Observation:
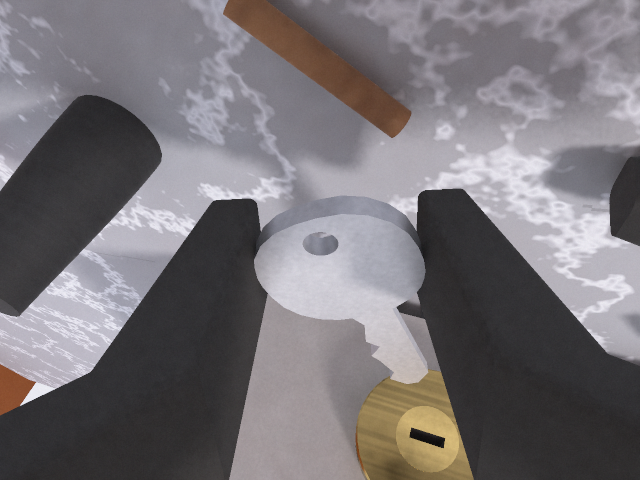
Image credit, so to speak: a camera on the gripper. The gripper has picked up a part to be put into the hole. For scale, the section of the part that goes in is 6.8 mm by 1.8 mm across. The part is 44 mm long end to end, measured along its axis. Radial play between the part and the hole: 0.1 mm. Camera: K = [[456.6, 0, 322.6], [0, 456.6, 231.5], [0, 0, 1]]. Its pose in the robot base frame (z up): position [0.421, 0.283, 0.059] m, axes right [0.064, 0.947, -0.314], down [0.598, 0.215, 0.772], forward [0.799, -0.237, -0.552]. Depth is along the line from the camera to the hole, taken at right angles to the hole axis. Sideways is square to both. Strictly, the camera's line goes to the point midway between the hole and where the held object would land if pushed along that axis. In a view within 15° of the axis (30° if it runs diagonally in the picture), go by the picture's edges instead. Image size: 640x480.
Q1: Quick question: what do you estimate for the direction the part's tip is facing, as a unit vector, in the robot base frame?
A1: [0.94, 0.35, -0.01]
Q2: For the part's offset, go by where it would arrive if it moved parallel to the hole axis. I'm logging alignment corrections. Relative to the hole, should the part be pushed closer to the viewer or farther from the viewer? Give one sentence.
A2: It should be pushed closer to the viewer.
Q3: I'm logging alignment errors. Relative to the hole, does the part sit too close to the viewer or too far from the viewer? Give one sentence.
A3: It sits too far from the viewer.
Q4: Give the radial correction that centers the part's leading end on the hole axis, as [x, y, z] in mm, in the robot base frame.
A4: [0.0, 5.8, 2.8]
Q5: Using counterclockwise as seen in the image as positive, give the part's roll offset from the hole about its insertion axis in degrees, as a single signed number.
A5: 19.2
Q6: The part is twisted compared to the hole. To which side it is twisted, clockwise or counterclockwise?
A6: Counterclockwise
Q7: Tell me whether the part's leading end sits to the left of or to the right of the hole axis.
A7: left
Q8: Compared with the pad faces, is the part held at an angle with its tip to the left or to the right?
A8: right
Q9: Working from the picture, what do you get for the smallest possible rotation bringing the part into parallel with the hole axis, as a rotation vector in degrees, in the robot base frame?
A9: [0, -1, -20]
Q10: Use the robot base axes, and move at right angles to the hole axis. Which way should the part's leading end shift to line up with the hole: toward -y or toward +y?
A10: +y
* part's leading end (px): [412, 378]
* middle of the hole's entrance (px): [427, 437]
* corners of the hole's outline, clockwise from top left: [411, 427], [445, 438], [443, 448], [409, 437]
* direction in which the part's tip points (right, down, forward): [0.39, 0.62, 0.68]
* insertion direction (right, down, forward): [0.06, 0.60, 0.80]
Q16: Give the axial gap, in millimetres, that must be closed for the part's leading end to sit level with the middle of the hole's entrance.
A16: Hard to tell when looking along the axis: about 16 to 27 mm. A side view would help.
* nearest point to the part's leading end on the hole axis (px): [443, 404]
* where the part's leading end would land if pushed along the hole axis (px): [402, 415]
